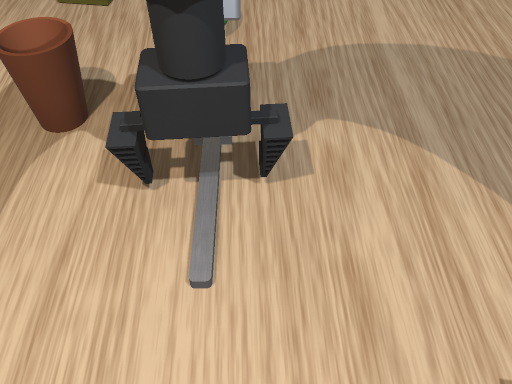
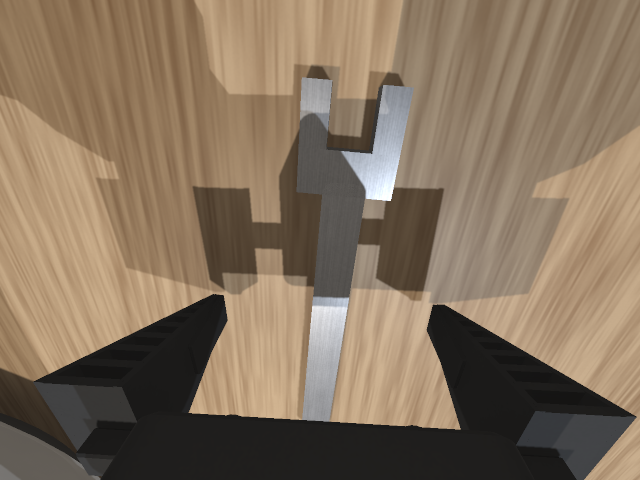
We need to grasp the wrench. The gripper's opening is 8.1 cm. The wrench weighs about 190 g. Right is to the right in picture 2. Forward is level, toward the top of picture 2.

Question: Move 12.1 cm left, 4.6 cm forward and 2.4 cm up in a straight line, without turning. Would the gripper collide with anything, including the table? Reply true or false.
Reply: false
